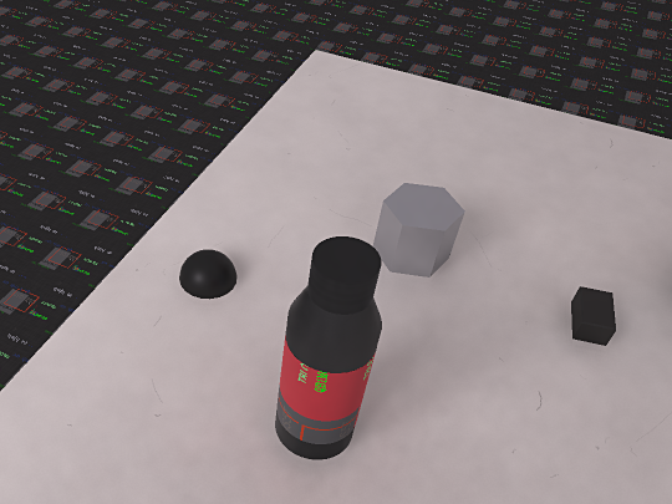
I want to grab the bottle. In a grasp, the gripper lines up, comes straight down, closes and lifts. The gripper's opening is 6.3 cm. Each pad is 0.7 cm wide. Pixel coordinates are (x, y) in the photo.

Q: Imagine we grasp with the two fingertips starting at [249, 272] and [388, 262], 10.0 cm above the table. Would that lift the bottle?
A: No.
